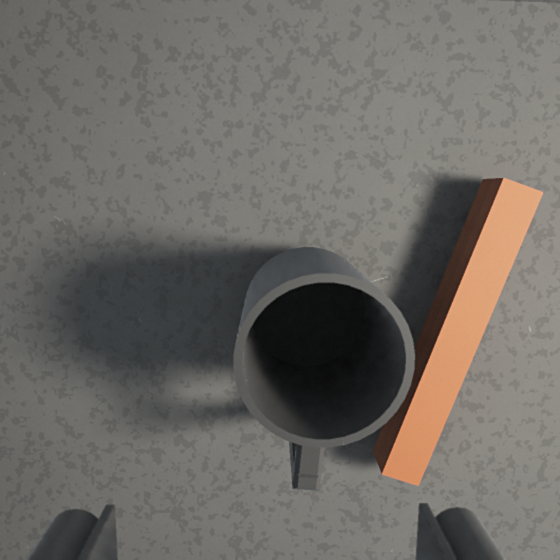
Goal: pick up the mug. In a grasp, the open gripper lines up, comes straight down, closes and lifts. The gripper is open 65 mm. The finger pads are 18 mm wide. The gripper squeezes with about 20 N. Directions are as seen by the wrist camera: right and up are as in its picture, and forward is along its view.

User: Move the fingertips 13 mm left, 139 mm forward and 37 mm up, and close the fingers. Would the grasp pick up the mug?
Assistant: Yes.

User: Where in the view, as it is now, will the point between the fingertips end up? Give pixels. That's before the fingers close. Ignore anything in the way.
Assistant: (247, 321)

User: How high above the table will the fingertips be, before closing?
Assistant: 42 mm
